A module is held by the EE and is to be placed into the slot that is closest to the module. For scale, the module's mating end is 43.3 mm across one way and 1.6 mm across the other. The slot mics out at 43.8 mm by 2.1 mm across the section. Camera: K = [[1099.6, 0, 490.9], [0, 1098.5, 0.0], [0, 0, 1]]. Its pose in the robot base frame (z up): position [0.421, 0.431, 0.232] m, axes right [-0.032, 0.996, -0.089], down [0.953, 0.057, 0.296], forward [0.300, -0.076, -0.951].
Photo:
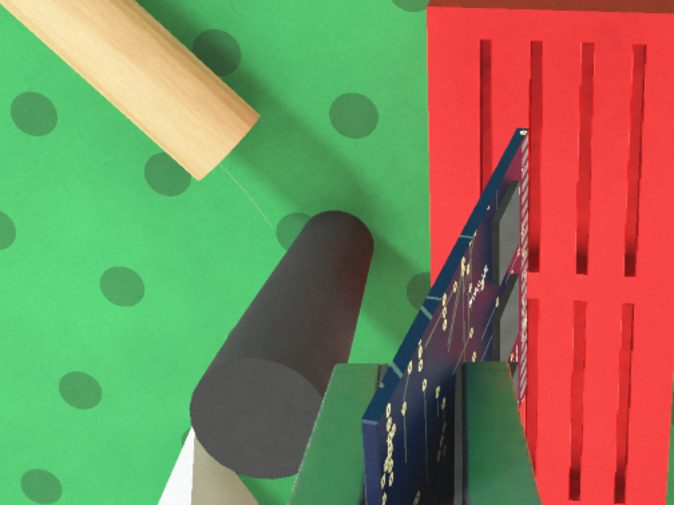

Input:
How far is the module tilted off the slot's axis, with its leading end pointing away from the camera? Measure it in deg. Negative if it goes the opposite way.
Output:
-2.8
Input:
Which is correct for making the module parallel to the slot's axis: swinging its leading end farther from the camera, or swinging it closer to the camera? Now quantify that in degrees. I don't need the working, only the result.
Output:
Farther, 2.8 degrees
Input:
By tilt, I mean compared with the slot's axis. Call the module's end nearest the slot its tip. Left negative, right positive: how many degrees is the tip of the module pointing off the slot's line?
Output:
9.0°
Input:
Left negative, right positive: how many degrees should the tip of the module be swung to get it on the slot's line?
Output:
-9.0°
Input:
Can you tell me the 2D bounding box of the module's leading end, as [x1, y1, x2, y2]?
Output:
[516, 128, 528, 388]
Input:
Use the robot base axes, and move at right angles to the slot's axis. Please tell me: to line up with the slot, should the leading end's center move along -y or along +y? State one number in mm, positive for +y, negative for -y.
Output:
0
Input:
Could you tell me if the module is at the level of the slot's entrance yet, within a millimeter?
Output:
No
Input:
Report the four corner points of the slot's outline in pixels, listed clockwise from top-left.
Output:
(530, 41), (542, 42), (538, 273), (527, 272)
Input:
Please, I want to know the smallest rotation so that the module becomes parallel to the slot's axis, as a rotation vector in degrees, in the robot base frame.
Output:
[-9, -2, 0]
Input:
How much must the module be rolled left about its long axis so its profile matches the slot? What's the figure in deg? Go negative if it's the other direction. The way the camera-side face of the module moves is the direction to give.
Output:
0.0
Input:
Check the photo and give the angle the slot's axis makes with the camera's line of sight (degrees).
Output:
25.7 degrees
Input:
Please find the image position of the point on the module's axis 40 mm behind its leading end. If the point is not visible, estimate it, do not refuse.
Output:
(441, 459)
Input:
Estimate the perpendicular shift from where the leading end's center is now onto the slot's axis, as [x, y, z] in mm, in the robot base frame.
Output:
[0.0, 0.0, 0.0]
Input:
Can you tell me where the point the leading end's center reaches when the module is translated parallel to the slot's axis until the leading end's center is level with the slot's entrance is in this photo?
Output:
(534, 161)
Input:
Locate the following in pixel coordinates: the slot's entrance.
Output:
(534, 161)
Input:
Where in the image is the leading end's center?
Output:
(522, 263)
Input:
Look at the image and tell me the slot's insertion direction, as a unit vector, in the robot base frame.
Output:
[0.00, 0.00, -1.00]
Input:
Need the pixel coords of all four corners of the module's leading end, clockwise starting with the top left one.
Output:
(517, 128), (528, 129), (526, 388), (516, 386)
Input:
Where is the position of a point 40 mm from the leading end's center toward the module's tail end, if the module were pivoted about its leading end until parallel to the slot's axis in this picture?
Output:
(499, 456)
